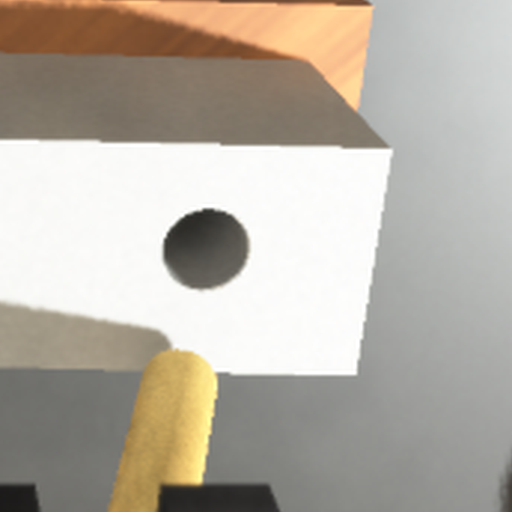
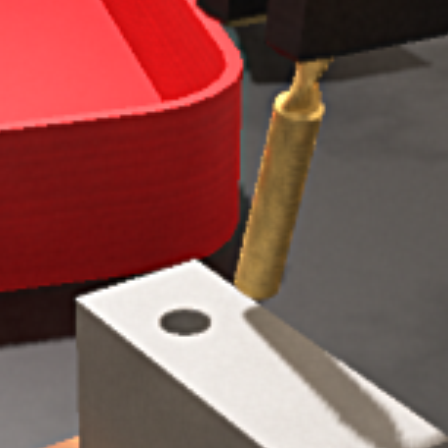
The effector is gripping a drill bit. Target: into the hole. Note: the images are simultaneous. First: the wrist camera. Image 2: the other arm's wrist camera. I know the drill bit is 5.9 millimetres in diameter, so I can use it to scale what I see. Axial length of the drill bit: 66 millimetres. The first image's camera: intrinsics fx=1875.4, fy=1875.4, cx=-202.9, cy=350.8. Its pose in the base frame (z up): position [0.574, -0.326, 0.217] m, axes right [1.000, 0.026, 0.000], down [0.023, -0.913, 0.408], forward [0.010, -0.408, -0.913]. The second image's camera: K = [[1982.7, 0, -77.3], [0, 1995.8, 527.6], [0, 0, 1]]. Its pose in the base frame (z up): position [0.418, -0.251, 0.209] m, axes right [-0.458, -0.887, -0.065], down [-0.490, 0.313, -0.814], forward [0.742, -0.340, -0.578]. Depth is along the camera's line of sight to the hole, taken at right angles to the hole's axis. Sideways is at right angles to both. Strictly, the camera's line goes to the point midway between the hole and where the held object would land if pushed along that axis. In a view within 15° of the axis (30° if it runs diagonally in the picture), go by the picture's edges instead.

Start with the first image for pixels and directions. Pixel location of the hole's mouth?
(205, 250)
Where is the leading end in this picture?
(179, 380)
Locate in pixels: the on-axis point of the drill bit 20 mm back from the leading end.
(156, 492)
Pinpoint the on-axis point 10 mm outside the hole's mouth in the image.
(232, 299)
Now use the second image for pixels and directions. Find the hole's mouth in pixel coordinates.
(185, 321)
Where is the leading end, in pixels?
(256, 287)
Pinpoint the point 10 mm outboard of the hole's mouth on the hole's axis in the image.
(186, 252)
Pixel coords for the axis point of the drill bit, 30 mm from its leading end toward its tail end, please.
(301, 99)
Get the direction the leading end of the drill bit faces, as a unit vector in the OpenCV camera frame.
[-0.05, 0.65, 0.75]
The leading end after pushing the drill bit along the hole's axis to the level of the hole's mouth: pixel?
(255, 304)
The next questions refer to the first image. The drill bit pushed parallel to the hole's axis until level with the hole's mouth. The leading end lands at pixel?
(174, 367)
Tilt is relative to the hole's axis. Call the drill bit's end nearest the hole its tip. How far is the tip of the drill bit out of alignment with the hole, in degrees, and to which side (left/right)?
13 degrees, right
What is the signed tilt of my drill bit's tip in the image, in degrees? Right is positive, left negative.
13°
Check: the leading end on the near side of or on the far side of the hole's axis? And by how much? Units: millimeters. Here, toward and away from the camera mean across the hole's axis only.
Far side, 8.1 mm
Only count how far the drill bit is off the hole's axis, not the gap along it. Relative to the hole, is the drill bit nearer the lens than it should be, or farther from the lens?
Farther
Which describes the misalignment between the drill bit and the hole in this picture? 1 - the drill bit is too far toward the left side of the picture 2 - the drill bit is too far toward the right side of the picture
1
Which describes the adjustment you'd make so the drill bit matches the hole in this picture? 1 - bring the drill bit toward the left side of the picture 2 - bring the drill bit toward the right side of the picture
2
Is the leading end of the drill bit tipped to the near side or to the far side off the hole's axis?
Far side
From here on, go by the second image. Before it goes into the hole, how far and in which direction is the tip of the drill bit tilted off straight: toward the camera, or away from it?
13° away from the camera
